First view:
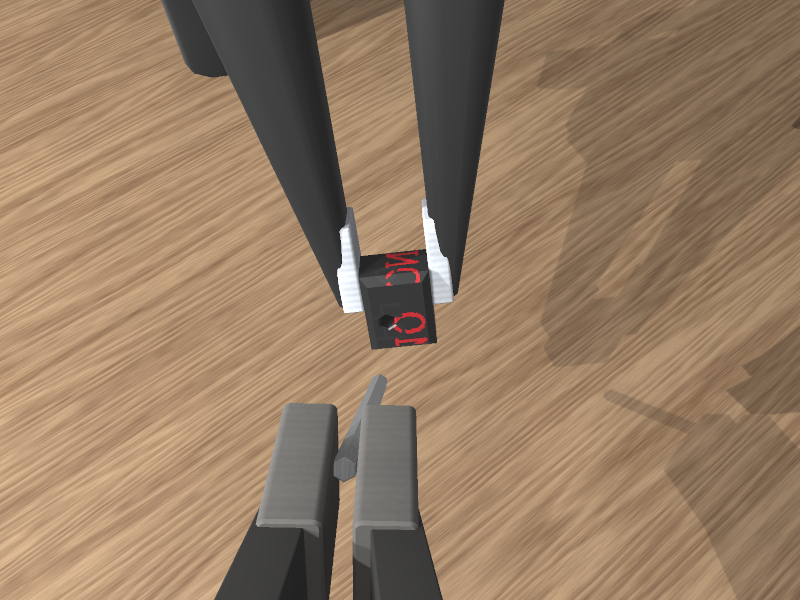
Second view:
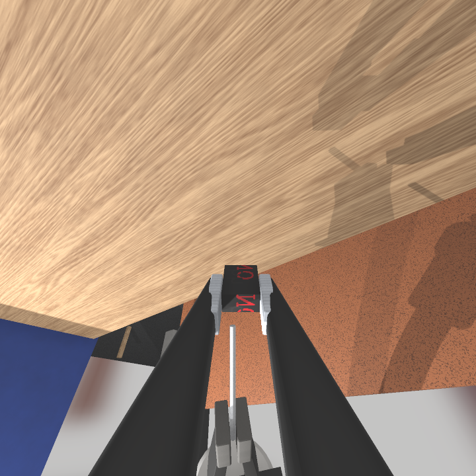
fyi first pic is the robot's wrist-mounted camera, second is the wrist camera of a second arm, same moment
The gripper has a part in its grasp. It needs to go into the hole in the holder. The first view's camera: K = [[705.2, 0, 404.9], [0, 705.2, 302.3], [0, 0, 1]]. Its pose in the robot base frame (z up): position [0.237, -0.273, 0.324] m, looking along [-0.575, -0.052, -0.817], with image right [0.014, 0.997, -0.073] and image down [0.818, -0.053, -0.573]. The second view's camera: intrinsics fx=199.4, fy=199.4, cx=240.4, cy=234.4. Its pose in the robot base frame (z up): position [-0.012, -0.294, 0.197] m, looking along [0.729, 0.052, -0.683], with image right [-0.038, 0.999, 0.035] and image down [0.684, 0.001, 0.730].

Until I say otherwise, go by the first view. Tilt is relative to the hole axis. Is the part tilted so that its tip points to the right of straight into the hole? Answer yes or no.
yes
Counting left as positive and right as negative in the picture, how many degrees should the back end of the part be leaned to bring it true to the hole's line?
-4°
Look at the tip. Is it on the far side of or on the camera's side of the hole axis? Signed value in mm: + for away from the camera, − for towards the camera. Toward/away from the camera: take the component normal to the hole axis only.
+0.7
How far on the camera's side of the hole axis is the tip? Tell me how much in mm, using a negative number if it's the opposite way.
-0.7
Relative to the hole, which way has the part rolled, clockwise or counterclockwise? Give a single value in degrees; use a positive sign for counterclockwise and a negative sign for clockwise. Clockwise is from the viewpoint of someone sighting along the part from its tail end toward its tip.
-8
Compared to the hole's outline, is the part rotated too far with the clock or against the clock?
with
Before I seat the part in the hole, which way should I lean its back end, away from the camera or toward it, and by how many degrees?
Away from the camera, by 29 degrees.
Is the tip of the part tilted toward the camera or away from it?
away
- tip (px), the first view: (379, 381)
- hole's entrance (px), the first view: (387, 322)
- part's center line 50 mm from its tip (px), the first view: (361, 427)
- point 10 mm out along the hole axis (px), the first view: (387, 341)
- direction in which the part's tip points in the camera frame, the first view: [0.05, -0.09, 0.99]
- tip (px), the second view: (232, 325)
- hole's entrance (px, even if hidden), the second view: (234, 295)
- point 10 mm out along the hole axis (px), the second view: (235, 306)
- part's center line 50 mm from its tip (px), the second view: (232, 397)
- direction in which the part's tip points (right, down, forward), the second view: [0.00, -1.00, 0.05]
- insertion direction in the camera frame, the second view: [0.00, -0.90, -0.44]
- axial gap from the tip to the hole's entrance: 28.6 mm
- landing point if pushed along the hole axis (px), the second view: (231, 295)
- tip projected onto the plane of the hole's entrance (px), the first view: (381, 323)
